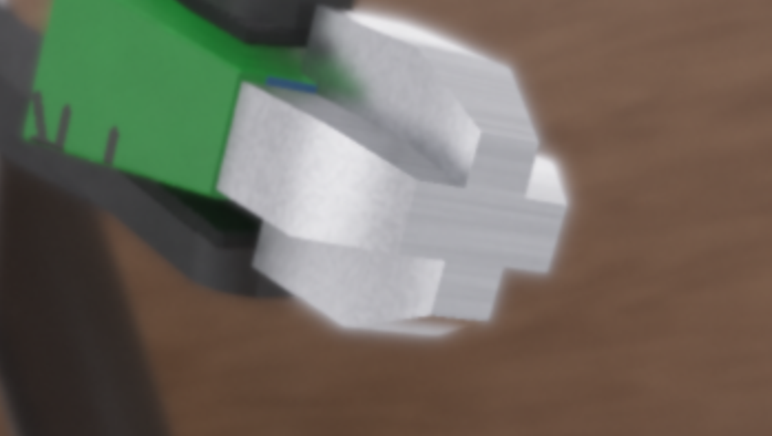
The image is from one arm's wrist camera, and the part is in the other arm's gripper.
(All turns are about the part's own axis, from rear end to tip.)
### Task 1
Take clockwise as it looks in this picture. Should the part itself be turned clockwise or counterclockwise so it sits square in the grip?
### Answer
counterclockwise
